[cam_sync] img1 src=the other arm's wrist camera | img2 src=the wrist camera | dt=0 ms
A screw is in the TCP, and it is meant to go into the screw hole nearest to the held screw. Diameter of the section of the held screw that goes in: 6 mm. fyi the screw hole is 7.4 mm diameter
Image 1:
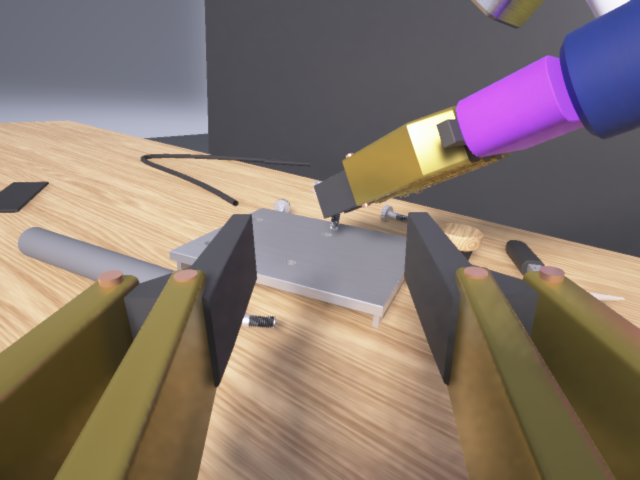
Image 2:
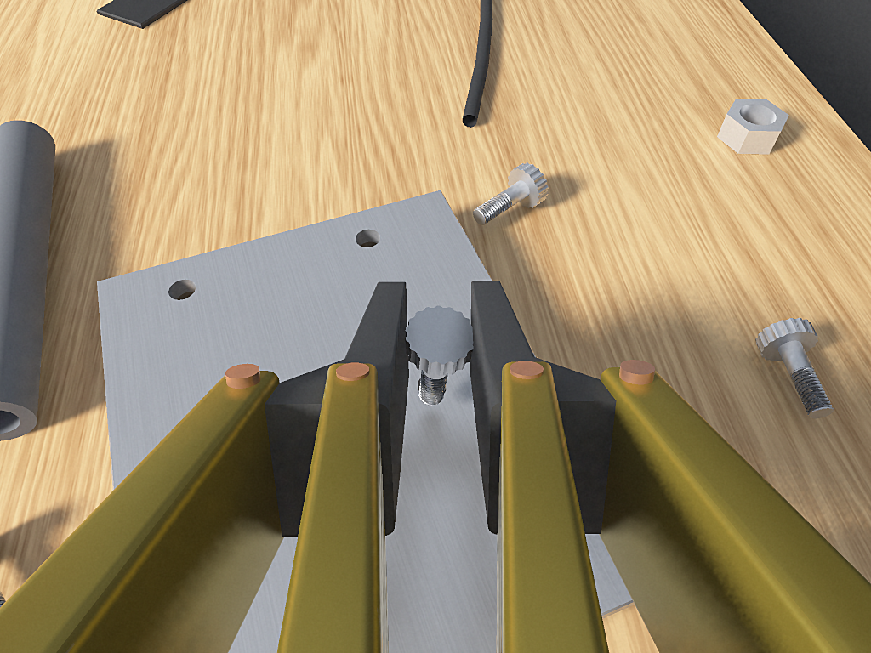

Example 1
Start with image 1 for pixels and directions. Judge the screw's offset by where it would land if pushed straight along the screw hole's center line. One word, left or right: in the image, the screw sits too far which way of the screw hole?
right
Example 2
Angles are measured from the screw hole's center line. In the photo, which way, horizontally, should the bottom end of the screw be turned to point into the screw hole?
Right
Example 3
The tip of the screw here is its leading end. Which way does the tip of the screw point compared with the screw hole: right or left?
Left
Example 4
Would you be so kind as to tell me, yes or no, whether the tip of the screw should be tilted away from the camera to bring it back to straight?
Yes
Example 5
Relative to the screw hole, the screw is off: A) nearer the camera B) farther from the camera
A
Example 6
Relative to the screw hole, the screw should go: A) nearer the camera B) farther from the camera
B
